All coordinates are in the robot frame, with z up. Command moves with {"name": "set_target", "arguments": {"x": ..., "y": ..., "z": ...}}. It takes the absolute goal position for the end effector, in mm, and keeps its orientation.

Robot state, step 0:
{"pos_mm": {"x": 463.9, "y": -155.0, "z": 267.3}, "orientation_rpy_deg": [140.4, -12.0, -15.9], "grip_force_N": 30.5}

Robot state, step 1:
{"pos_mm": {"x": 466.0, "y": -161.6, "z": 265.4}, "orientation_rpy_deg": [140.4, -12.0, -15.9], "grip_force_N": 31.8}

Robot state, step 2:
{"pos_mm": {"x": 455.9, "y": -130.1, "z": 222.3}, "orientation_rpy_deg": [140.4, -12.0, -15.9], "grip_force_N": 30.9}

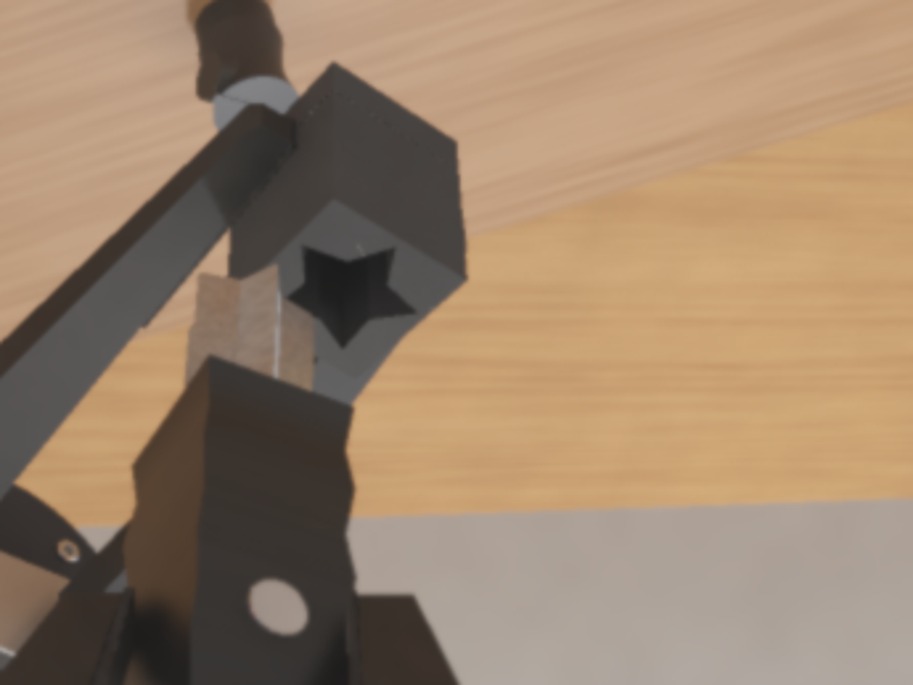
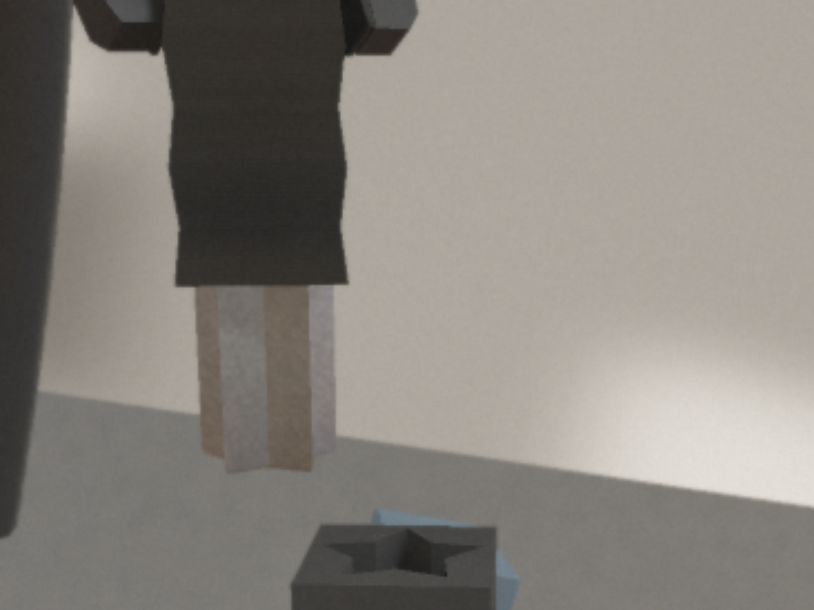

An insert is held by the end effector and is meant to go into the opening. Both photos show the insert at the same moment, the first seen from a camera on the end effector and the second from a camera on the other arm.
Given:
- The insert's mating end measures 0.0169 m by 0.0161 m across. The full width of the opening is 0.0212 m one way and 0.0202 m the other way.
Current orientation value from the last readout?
[140.4, -12.0, -15.9]
